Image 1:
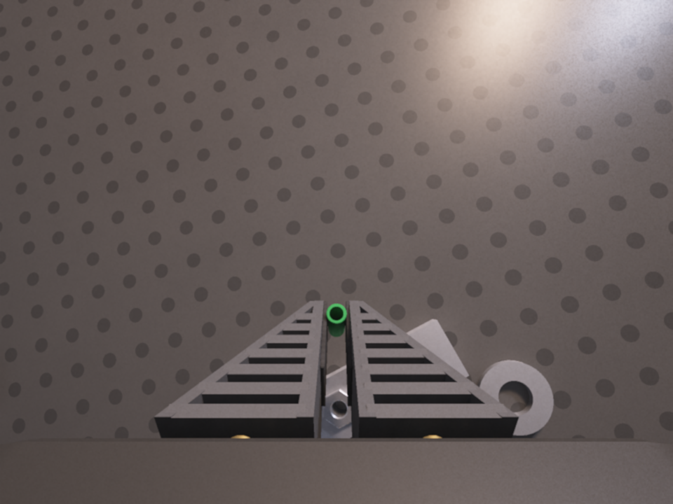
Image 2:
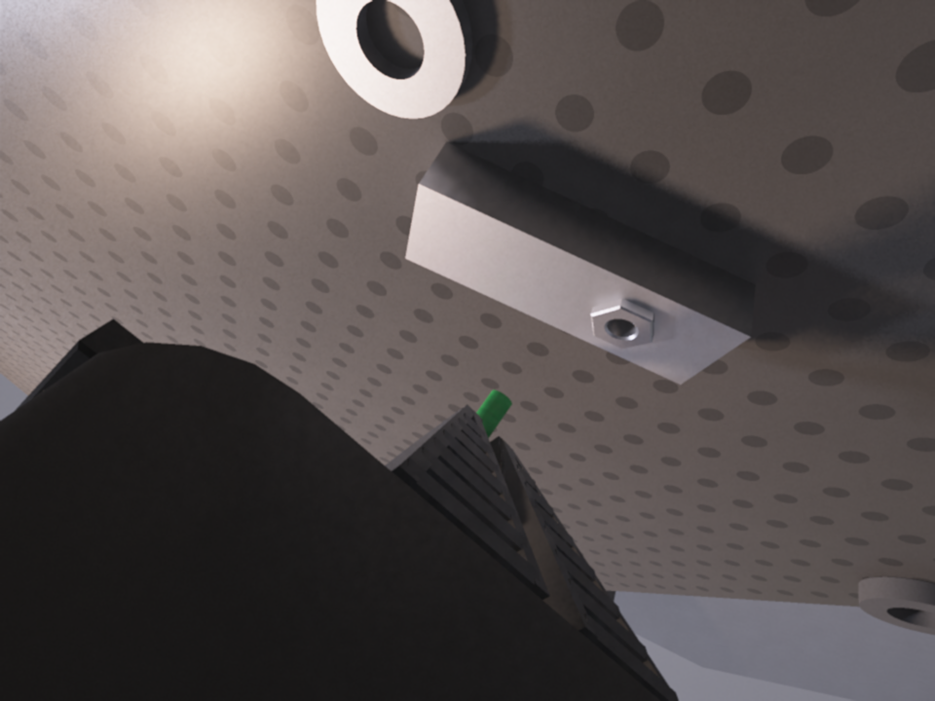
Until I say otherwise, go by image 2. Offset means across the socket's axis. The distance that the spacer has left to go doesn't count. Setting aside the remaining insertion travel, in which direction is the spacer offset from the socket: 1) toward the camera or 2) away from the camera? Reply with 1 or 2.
2

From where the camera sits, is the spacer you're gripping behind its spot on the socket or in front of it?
Behind

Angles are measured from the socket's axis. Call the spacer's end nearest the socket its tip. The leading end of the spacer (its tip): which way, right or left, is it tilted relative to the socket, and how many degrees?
Right, 13°

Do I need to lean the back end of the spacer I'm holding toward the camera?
Yes.

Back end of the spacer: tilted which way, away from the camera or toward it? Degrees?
Away from the camera, 4°

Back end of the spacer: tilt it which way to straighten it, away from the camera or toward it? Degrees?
Toward the camera, 4°

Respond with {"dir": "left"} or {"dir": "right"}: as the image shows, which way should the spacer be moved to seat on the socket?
{"dir": "right"}

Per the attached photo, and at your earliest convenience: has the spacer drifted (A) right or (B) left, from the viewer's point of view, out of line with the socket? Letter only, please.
B

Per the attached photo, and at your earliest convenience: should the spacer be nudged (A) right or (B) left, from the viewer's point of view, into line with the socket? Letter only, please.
A
